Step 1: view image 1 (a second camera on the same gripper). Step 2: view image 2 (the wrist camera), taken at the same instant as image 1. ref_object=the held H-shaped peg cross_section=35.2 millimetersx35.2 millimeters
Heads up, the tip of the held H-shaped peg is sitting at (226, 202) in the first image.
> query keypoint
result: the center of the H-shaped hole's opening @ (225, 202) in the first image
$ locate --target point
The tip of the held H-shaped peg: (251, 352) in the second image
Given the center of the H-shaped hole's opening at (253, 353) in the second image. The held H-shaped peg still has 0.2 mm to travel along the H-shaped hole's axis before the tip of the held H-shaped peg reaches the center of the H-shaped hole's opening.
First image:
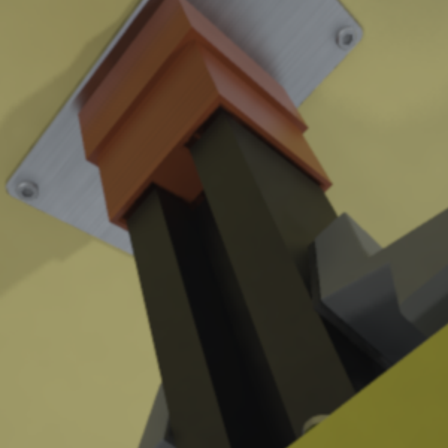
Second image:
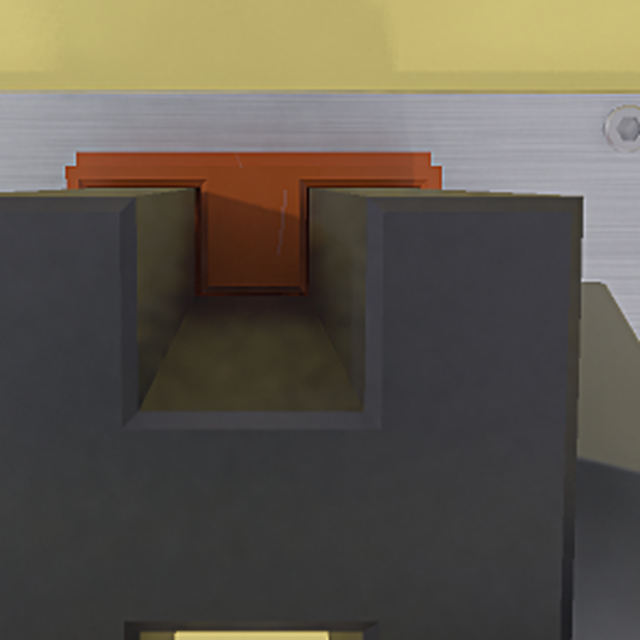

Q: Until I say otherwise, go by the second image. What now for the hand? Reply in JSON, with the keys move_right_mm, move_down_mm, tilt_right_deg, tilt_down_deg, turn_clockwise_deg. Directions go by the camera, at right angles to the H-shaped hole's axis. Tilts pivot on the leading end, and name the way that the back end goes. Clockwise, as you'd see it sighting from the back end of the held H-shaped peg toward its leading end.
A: {"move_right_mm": 0.2, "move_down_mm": 0.2, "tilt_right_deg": 0, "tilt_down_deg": 0, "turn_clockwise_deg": 0}

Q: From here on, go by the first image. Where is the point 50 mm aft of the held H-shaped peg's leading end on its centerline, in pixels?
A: (287, 353)

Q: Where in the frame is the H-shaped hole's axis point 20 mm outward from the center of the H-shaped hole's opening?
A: (246, 254)

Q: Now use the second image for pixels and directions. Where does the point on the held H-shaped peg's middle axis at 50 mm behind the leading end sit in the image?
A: (251, 423)

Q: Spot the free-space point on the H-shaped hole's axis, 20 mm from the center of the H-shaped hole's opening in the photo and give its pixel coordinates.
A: (253, 376)

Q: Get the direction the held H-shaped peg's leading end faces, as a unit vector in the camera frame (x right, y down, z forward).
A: [0.00, -0.13, 0.99]

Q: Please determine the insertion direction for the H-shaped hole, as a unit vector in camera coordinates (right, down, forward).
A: [0.00, -0.13, 0.99]

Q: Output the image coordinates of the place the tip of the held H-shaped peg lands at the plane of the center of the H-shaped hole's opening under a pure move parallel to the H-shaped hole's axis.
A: (251, 351)

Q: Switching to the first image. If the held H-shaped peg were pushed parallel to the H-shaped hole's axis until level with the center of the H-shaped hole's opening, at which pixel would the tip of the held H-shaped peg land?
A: (226, 202)
